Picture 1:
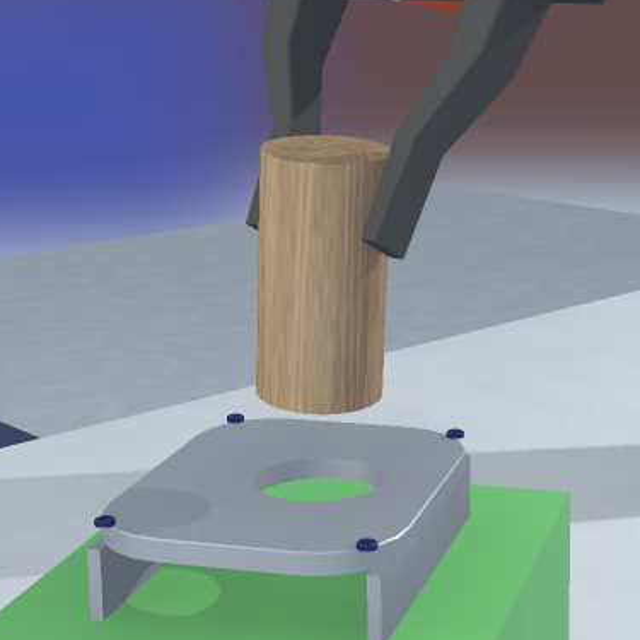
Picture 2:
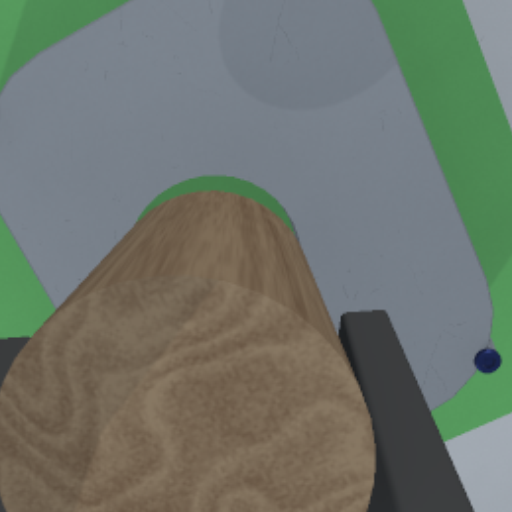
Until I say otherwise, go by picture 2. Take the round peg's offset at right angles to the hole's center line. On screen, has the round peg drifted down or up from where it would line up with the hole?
Up
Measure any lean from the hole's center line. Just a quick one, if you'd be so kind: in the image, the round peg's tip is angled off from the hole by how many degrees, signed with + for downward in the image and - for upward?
+2°
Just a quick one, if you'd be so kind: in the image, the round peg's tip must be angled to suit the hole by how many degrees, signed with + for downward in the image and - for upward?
-2°
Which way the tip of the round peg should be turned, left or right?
It should be turned to the left.
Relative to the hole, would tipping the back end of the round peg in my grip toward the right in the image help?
Yes
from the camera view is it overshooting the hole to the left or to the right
to the left
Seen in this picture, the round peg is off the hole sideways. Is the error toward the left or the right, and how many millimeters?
Toward the left, 1.9 mm
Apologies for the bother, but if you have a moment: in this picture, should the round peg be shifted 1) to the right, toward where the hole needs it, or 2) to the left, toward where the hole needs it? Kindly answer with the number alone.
1
